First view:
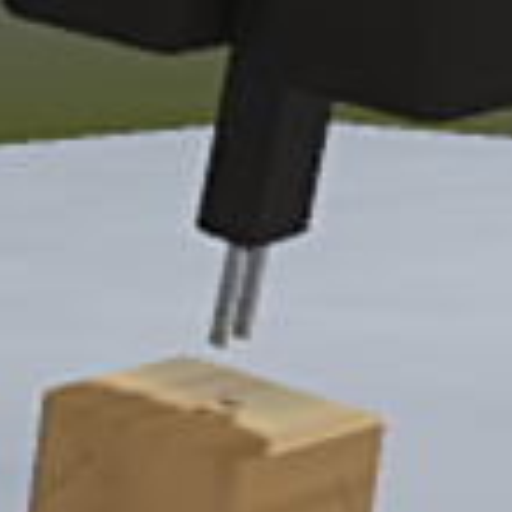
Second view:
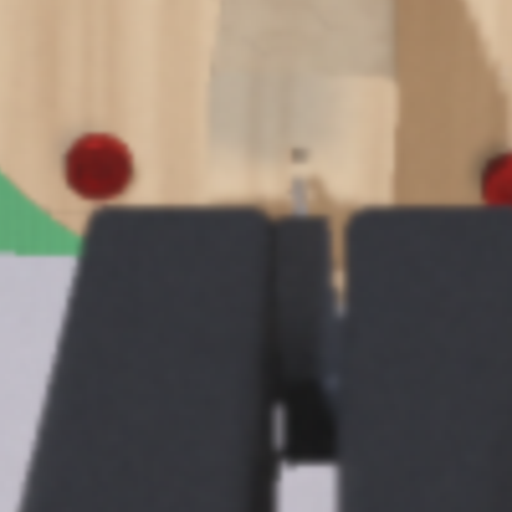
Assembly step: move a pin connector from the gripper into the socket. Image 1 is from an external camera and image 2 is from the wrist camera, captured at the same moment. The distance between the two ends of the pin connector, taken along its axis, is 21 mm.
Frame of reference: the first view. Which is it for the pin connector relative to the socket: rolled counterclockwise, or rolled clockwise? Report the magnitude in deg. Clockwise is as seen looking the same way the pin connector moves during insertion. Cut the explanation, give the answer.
3° counterclockwise
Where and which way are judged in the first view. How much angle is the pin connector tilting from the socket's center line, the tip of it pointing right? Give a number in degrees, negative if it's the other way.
-3
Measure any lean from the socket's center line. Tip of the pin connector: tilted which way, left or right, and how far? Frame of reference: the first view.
3° to the left
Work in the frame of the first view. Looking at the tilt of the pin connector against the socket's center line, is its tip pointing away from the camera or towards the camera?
Away
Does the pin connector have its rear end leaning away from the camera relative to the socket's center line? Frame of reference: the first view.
No
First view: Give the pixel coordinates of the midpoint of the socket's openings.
[215, 406]
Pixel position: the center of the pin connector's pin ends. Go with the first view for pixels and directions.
[229, 340]
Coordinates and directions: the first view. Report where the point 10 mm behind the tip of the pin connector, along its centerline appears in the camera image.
[265, 157]
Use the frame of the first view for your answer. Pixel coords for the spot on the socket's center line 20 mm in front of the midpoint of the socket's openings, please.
[266, 30]
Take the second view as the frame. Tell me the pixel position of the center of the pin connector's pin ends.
[298, 197]
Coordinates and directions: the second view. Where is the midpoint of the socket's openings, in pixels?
[299, 173]
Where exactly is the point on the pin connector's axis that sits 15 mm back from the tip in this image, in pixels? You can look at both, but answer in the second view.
[308, 350]
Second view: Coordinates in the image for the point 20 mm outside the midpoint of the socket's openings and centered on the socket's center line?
[285, 368]
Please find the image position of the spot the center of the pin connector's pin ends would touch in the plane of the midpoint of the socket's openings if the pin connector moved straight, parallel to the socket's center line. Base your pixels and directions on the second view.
[300, 167]
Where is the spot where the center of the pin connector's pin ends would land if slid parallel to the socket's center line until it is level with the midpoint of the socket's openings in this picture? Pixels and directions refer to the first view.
[220, 405]
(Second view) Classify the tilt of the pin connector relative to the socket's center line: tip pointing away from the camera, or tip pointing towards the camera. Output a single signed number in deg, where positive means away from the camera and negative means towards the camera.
-1
